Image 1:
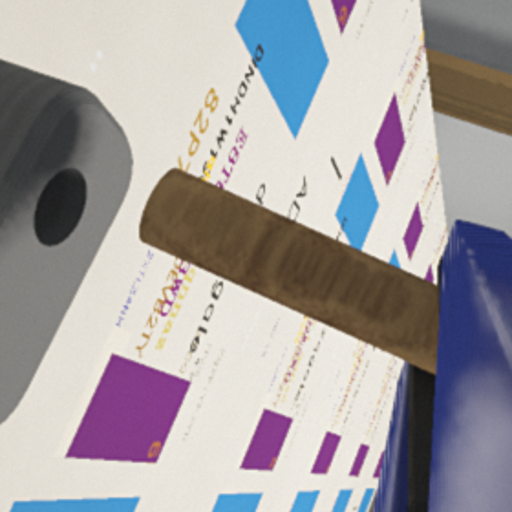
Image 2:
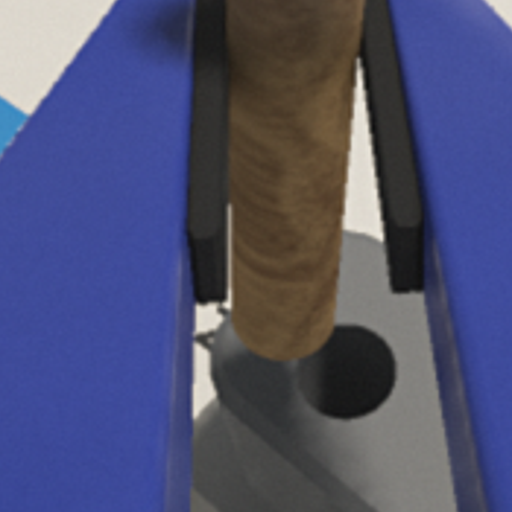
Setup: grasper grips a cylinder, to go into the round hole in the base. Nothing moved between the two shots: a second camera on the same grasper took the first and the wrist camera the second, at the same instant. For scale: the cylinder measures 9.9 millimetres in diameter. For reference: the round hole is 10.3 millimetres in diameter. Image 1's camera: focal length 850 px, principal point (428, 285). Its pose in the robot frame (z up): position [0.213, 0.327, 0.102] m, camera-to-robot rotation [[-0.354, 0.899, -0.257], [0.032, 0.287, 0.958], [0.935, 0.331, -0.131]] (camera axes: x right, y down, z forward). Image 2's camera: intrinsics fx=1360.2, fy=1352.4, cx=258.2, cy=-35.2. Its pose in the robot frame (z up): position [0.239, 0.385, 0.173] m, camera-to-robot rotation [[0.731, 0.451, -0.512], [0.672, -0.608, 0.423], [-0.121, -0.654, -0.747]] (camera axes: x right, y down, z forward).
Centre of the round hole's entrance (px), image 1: (61, 207)
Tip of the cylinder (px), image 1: (160, 205)
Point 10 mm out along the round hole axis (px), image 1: (132, 233)
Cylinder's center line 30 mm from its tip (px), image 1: (388, 308)
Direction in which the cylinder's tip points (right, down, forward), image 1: [-0.91, -0.41, 0.01]
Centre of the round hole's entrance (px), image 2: (346, 370)
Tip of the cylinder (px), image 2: (282, 313)
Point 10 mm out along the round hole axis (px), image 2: (338, 326)
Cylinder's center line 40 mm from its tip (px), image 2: (294, 28)
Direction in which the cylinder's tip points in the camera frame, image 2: [-0.01, 0.71, 0.71]
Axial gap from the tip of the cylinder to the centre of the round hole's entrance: 13.3 mm
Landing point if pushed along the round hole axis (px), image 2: (296, 373)
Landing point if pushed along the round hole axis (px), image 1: (63, 170)

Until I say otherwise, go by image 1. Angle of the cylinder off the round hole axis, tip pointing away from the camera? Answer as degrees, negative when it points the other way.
-7

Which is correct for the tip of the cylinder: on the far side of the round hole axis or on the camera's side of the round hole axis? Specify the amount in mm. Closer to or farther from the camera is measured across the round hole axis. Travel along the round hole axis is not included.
Camera's side, 2.5 mm

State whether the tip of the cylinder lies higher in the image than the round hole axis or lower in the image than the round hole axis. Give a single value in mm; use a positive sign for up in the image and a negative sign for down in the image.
4.3

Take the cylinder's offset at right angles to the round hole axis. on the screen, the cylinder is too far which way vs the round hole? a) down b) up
b

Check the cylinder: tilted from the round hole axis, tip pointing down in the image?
No

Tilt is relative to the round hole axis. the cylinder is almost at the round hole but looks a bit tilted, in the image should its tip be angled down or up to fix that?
its tip should be angled down.
